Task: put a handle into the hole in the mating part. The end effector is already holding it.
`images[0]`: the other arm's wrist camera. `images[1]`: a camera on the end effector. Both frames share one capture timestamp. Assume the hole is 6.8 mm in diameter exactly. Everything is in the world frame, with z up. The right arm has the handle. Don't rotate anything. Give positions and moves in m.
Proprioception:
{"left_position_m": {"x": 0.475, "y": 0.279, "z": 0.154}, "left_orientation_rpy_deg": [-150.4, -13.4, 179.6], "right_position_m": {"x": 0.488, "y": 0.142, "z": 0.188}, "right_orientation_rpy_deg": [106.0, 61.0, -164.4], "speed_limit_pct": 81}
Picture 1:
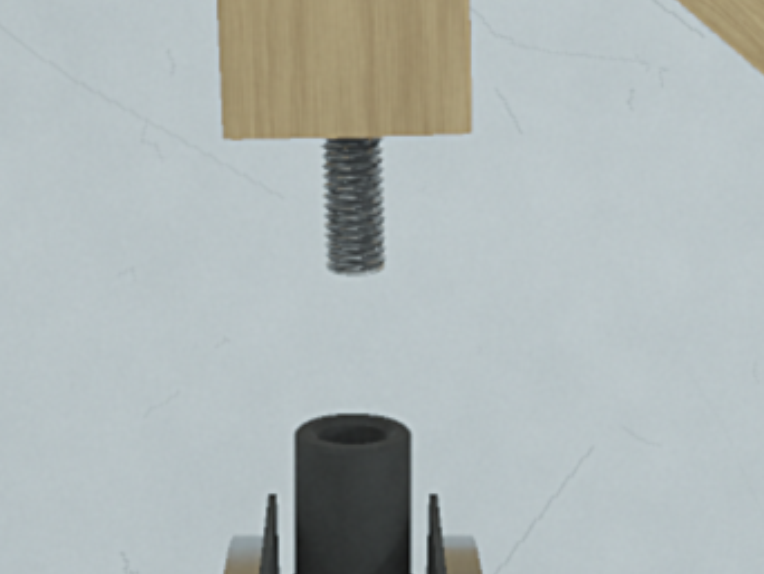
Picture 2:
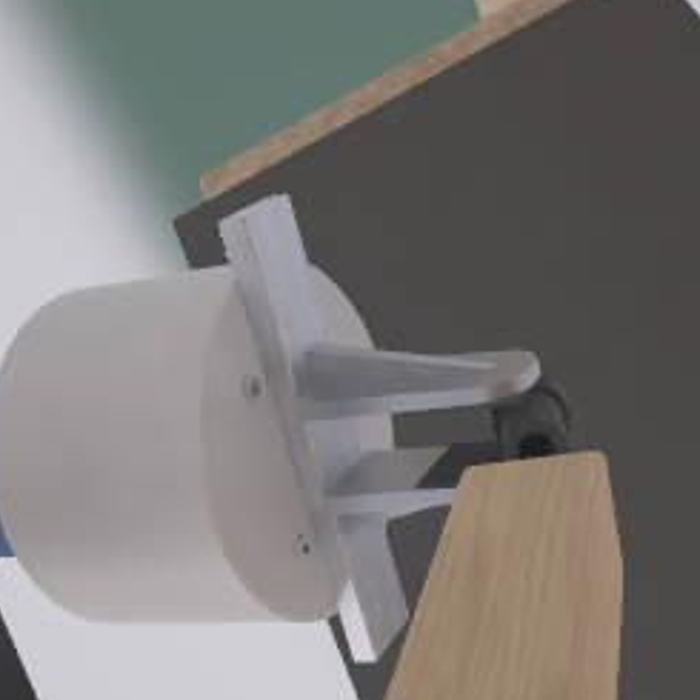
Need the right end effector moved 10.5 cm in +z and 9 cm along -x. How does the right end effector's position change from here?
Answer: {"x": -0.090, "y": 0.000, "z": 0.105}
